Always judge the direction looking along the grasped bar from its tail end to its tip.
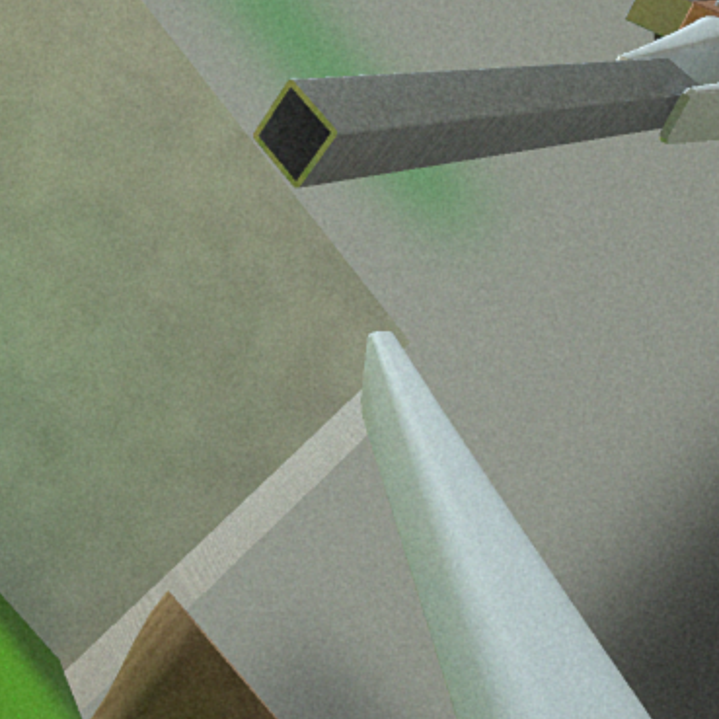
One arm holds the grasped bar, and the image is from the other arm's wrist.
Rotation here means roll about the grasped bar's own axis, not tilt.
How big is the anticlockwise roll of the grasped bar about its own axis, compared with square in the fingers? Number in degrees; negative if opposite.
15
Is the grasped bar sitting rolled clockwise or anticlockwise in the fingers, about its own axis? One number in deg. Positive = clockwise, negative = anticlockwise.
-15
